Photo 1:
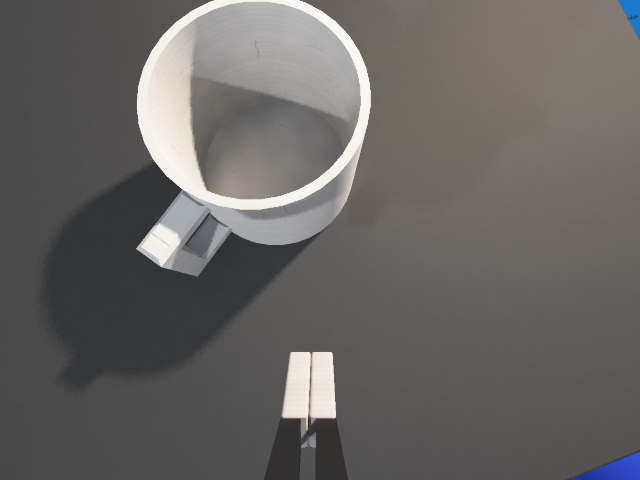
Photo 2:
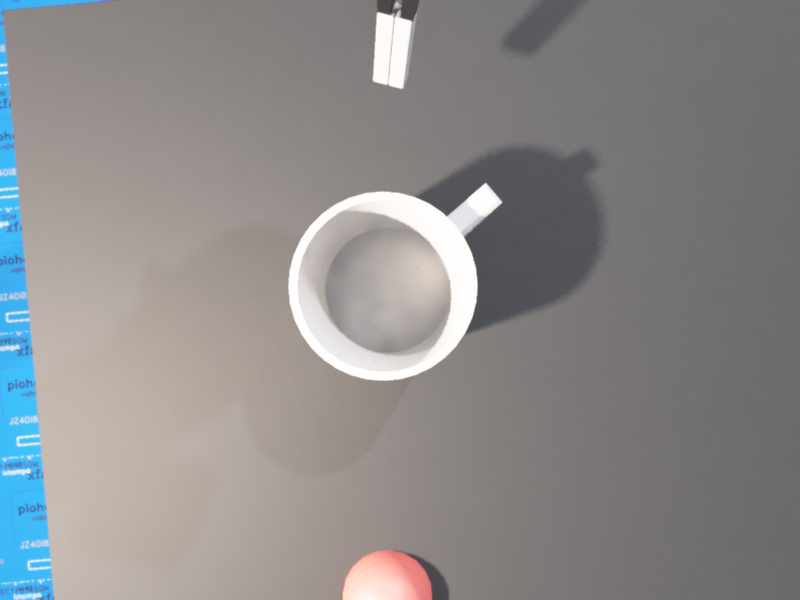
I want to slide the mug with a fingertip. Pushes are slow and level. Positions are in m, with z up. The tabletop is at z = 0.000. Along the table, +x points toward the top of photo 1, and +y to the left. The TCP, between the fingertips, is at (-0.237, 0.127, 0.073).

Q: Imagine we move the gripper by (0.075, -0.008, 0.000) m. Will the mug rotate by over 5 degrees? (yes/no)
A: yes

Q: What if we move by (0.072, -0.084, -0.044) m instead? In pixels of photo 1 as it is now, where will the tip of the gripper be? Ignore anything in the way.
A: (491, 194)

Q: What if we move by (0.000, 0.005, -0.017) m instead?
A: (300, 358)
